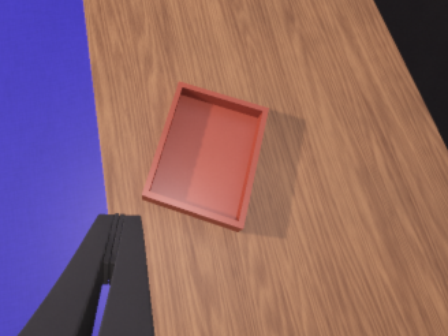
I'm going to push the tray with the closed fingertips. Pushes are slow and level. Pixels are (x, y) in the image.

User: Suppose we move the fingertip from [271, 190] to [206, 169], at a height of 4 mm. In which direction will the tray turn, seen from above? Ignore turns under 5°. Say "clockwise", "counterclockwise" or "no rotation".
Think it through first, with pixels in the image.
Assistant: In the image, it goes mostly left.
The center of mass is at [206, 153].
The push's line passes below the center of mass.
Pushing left, below the center of mass, turns it clockwise.
Answer: clockwise
